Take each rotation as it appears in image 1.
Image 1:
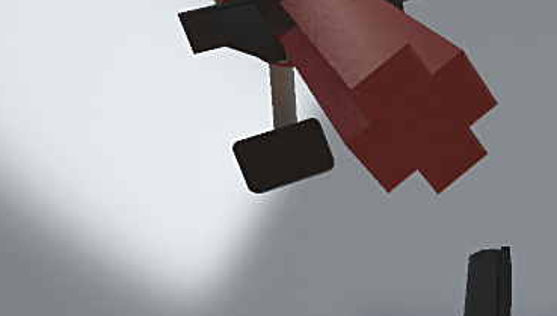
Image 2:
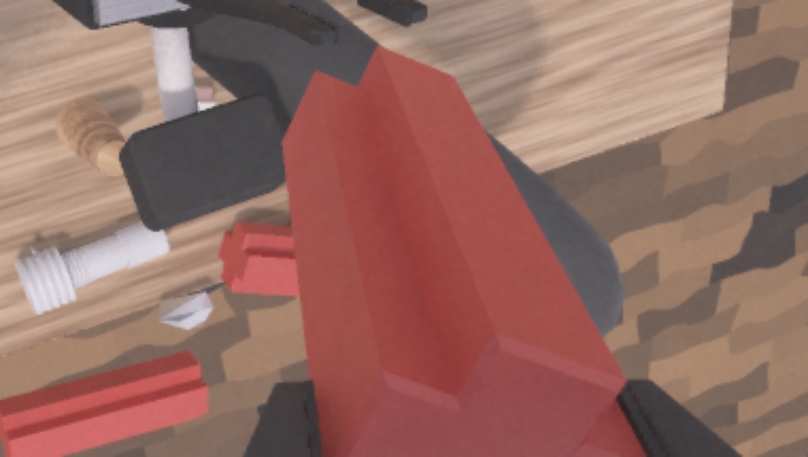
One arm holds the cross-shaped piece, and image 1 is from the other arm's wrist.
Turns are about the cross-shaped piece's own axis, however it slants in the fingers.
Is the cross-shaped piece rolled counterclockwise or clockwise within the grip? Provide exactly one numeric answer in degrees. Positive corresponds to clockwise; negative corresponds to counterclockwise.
-23
